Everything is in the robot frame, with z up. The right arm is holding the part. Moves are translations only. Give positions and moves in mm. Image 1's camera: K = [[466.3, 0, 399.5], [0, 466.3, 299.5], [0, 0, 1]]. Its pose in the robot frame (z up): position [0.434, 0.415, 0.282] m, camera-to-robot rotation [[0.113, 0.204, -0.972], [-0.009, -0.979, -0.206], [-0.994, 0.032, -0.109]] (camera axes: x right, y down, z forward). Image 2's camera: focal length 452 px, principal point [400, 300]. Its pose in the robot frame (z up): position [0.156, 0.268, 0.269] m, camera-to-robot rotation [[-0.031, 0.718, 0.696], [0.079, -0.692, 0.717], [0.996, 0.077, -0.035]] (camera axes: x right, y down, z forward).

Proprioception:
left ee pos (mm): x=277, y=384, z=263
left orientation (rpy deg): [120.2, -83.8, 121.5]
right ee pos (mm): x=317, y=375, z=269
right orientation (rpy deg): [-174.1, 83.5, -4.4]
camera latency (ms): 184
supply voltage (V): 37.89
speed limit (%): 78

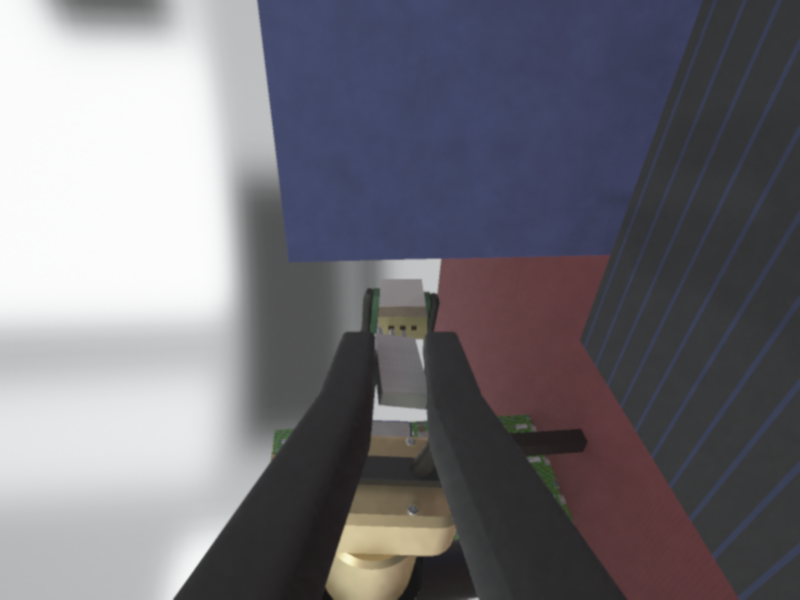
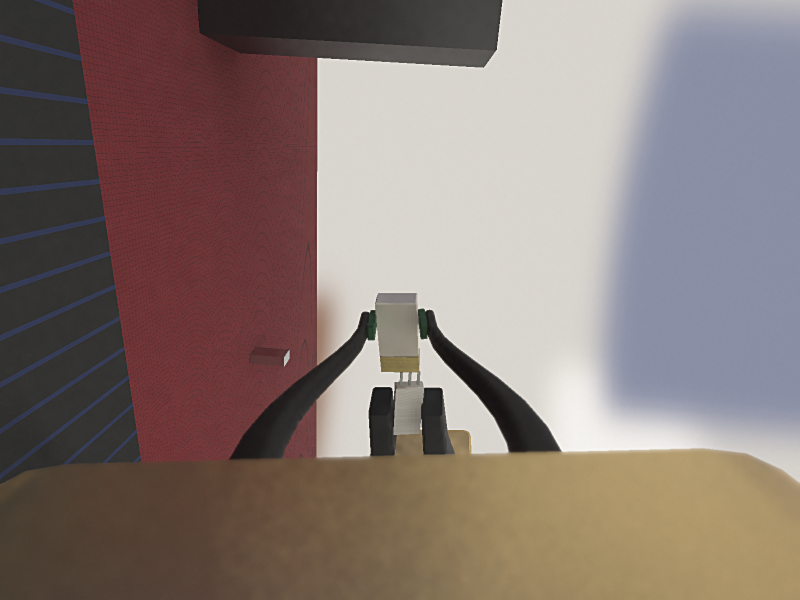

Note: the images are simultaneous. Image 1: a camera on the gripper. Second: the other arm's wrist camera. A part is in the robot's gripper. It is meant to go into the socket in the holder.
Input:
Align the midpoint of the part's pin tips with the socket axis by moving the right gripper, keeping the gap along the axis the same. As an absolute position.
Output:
x=317, y=373, z=266
